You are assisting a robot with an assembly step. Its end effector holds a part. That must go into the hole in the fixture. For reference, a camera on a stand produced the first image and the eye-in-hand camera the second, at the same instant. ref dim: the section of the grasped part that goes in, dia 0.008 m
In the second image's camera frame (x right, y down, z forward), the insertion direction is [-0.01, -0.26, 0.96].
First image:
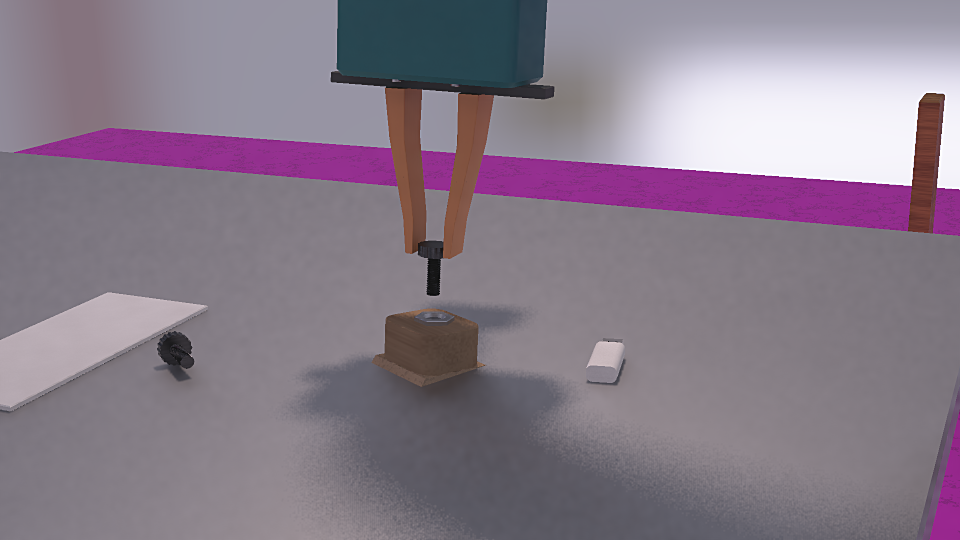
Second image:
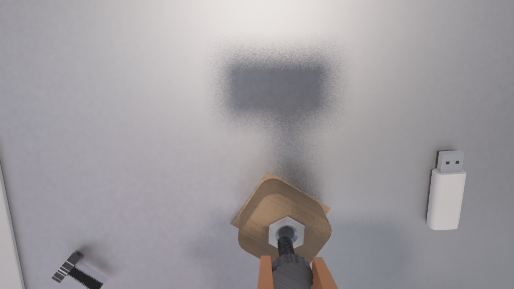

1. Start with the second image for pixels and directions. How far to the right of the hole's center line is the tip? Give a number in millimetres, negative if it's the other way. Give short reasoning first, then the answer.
Tip at [284, 242], hole at [286, 235]
Gap along the axis ≈ 11.9 mm
Pushed straight in, it lands at [282, 230]
Its miss has a component of 3.2 px left
Scale that way ≈ 1.77 px/mm
Offset = 3.2 / 1.77 = 1.8 mm
Answer: -1.8

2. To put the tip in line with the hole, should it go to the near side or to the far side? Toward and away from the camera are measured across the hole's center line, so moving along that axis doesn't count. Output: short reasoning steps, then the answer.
The second image: tip at [284, 242], hole at [286, 235]
The first image: tip at [433, 294], hole at [434, 316]
Let g be the gap along the axis, d the offset away from the second image's camera, and s the offset to the right in the second image
s ≈ -1.8 mm
In the second image it looks 3.4 mm out along the axis: 0.53 g + 0.85 d + 0.01 s = 3.4
In the first image it looks 12.5 mm out along the axis: 0.96 g - 0.28 d - 0.04 s = 12.5
Solving: g = 11.9 mm, d = -3.4 mm
Answer: far side
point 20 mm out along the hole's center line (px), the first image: [435, 282]
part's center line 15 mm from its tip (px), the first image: [433, 269]
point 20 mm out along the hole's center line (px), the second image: [291, 256]
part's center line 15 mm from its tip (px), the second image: [287, 260]
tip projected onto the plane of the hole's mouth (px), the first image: [432, 314]
